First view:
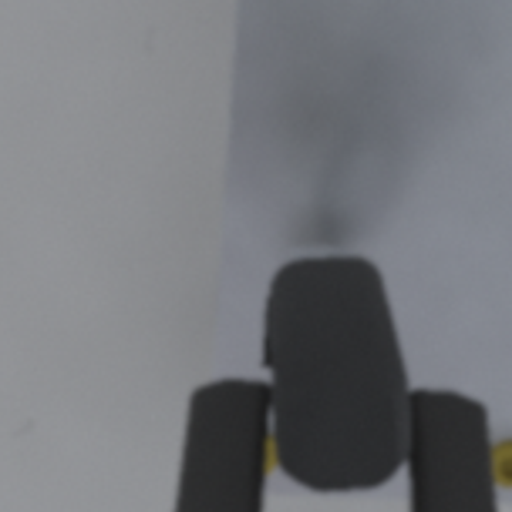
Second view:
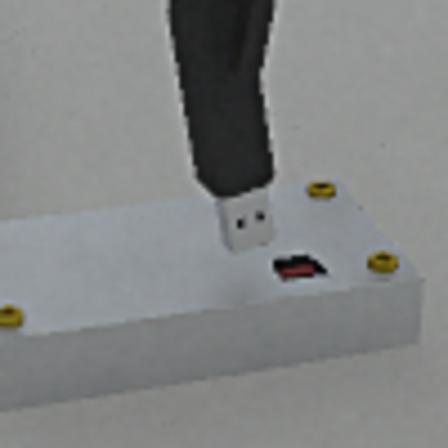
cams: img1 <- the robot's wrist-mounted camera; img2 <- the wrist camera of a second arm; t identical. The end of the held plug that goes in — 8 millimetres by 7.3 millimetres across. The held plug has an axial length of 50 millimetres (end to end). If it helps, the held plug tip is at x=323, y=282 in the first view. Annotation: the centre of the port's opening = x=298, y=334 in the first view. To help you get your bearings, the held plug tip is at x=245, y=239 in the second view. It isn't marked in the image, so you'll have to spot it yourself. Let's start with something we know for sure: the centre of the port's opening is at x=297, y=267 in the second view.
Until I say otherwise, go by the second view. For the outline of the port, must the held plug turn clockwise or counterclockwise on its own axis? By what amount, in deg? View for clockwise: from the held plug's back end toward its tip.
6° clockwise

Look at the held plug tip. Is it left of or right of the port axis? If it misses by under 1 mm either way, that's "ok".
left

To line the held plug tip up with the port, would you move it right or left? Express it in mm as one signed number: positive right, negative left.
9.1

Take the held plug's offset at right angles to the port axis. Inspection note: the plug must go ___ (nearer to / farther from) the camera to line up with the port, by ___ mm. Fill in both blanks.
Farther from, 1.2 mm

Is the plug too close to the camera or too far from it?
Too close

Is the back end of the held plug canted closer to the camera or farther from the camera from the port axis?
closer

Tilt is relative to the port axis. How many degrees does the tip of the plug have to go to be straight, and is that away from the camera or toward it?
3°, toward the camera

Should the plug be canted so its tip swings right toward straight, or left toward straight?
Left
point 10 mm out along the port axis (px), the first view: x=299, y=377
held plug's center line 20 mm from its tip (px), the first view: x=330, y=335
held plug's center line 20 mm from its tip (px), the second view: x=228, y=136
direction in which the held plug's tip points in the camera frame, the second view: [0.09, 0.88, 0.46]
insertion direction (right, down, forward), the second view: [-0.07, 0.91, 0.40]
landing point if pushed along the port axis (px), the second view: x=245, y=268
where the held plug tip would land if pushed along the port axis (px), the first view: x=322, y=260

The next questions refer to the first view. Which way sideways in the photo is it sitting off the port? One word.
right

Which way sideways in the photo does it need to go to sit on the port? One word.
left
